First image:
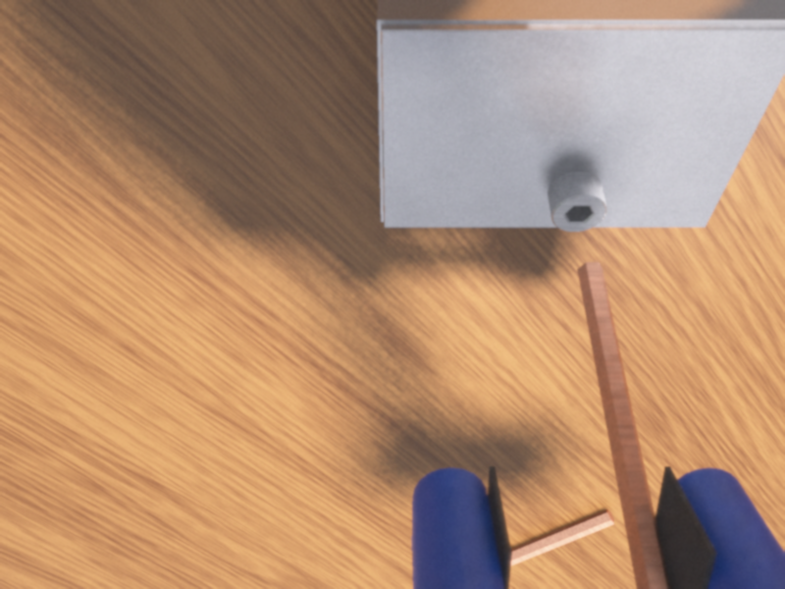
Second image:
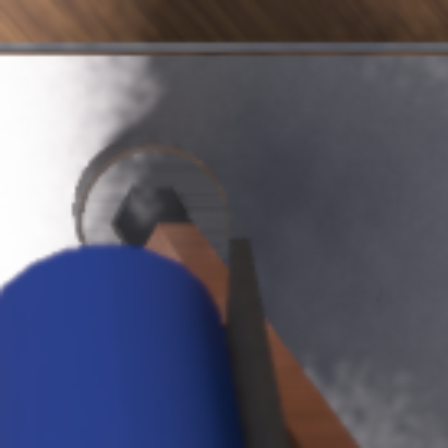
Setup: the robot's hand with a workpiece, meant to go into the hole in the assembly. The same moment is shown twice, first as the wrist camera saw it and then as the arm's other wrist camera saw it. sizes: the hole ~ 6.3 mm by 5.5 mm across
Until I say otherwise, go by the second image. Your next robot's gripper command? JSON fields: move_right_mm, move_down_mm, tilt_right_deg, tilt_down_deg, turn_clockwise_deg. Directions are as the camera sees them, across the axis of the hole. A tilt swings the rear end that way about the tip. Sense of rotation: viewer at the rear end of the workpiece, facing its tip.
{"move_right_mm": 0.0, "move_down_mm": -0.1, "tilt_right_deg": 0, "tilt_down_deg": 0, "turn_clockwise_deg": 0}
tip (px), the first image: [589, 268]
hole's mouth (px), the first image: [579, 215]
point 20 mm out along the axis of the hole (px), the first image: [593, 285]
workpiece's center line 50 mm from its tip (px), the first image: [634, 492]
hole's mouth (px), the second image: [155, 223]
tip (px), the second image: [176, 256]
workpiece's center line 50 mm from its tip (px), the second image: [275, 411]
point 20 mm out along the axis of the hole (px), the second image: [182, 265]
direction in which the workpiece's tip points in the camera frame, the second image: [0.00, 0.07, 1.00]
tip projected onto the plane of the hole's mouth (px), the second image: [155, 224]
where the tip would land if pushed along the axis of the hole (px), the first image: [579, 214]
